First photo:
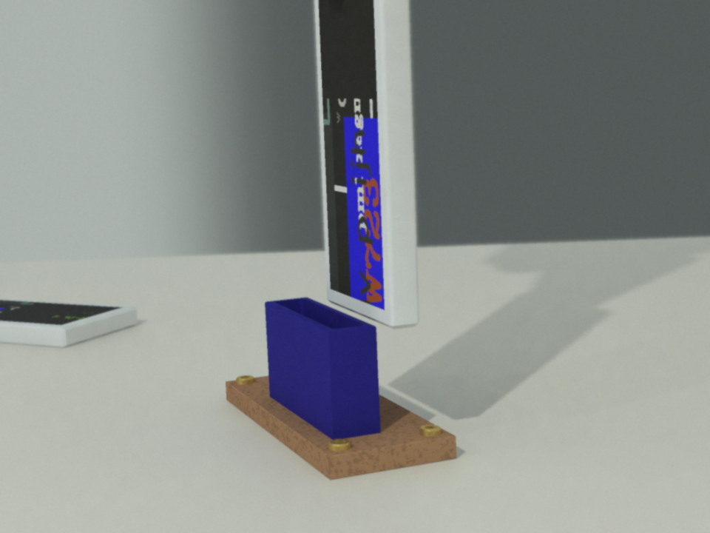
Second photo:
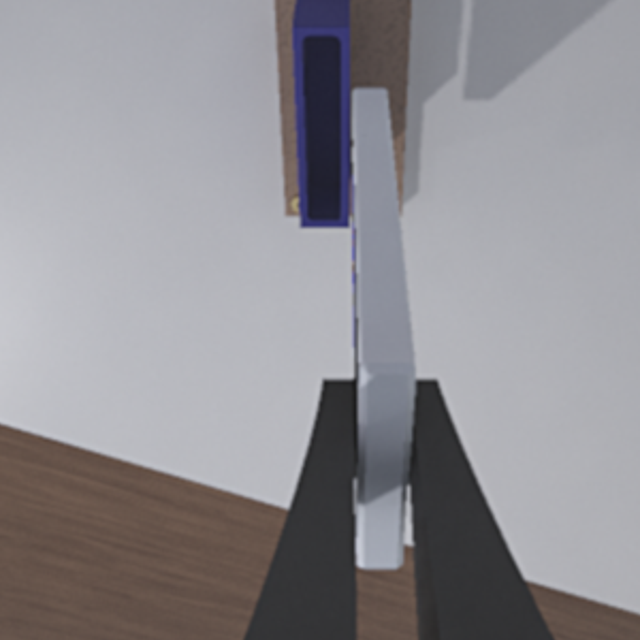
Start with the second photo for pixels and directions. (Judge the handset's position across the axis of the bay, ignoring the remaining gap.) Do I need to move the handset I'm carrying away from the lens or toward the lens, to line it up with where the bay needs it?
I need to move it toward the lens.
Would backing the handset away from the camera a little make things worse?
Yes
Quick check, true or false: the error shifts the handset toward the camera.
False
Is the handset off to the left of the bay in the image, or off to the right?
It's off to the right.
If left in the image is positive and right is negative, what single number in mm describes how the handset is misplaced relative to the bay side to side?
-12.6 mm
